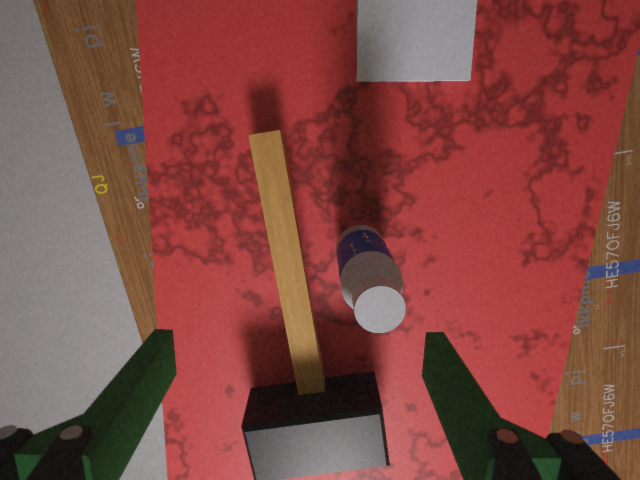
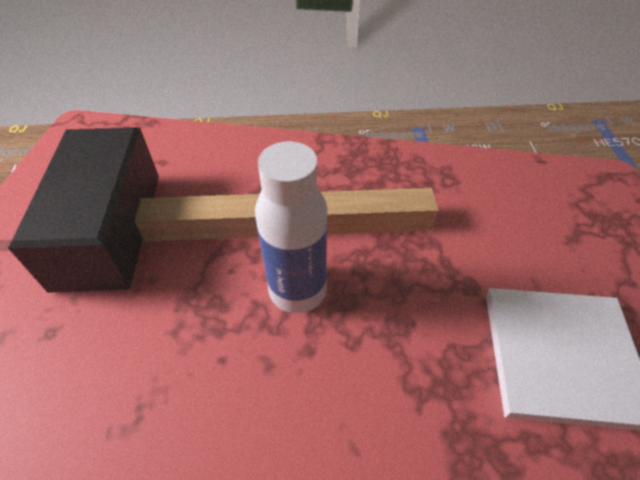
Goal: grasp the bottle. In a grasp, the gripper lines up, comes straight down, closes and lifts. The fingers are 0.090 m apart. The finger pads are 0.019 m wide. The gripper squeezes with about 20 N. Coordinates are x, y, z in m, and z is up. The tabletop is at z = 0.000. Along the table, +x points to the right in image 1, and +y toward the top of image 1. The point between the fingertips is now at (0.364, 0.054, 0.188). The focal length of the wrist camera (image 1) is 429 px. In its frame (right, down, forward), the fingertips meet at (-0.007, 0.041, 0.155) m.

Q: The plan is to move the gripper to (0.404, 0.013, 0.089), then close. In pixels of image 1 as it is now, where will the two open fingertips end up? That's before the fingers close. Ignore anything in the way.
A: (298, 325) and (445, 327)

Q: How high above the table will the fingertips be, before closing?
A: 0.089 m

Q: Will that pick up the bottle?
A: No.

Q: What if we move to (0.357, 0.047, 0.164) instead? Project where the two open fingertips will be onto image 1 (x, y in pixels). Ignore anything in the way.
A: (177, 337) and (392, 339)

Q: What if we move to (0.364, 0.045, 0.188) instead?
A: (177, 375) and (421, 378)
